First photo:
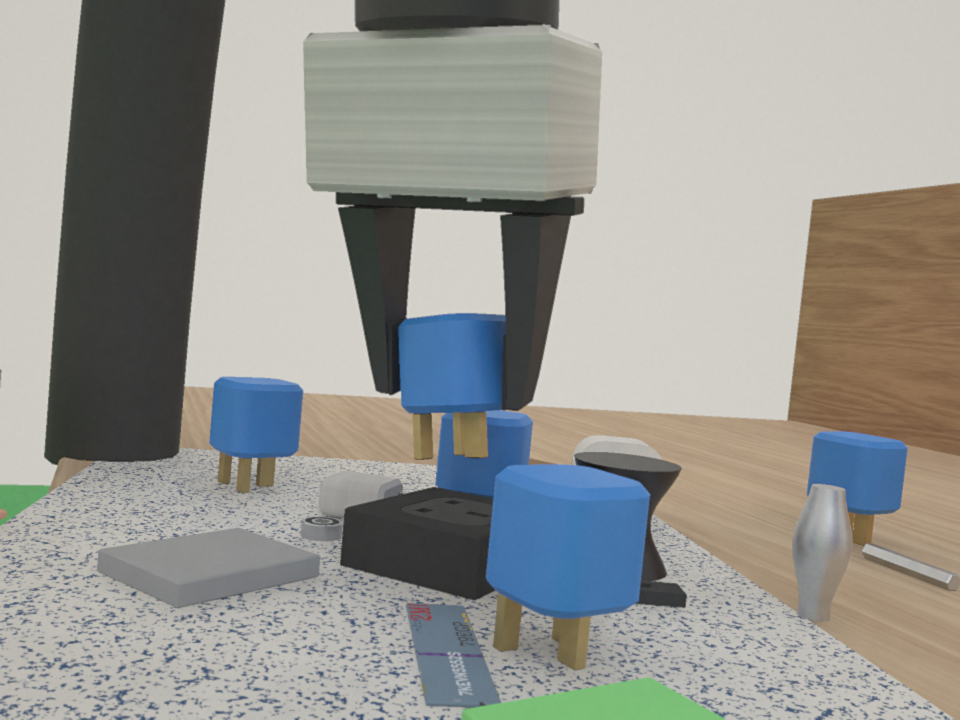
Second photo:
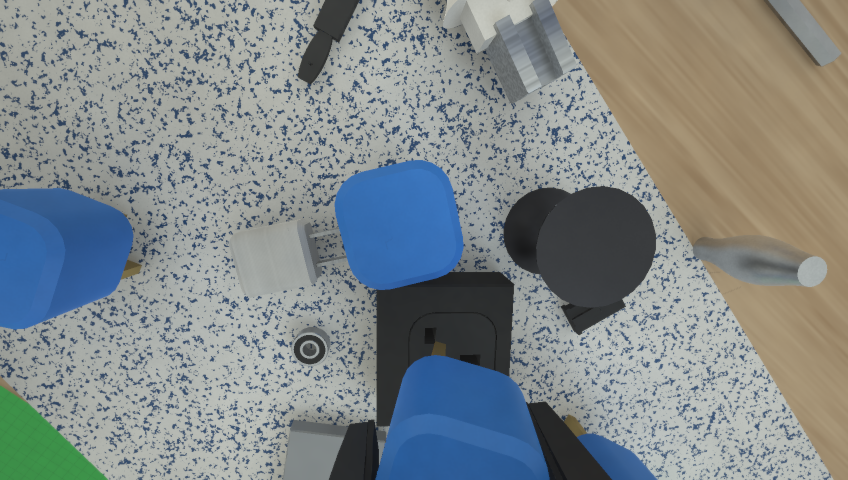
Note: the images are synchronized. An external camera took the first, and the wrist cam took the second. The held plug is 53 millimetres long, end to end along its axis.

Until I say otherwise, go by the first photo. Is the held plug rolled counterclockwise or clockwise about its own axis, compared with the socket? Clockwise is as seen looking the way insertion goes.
clockwise
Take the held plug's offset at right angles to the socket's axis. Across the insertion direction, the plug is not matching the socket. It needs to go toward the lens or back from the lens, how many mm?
Toward the lens, 1.6 mm.
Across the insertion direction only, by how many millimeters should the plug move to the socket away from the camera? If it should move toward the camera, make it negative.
-1.6 mm
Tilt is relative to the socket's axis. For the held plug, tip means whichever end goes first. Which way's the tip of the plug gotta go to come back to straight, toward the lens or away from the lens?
Away
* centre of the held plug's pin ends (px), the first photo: (461, 457)
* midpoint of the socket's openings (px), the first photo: (460, 510)
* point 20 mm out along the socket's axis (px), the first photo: (465, 458)
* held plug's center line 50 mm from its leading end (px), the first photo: (456, 326)
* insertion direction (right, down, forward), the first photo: [-0.09, 0.99, 0.06]
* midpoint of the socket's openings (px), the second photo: (452, 360)
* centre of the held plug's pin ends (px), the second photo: (455, 384)
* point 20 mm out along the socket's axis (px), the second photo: (460, 385)
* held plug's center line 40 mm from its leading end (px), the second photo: (456, 463)
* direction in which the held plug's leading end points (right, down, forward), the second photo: [0.10, -0.14, 0.99]
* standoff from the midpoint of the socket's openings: 20.1 mm
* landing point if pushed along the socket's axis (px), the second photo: (447, 358)
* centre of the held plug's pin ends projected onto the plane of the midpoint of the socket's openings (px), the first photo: (457, 509)
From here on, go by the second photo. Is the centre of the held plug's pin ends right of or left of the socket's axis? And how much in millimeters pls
left, 1.6 mm
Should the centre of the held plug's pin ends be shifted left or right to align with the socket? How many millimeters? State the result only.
right, 1.6 mm
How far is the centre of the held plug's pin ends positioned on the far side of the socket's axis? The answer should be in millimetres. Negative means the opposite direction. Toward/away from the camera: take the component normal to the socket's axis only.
-1.3
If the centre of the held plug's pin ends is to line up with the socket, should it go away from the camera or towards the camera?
away
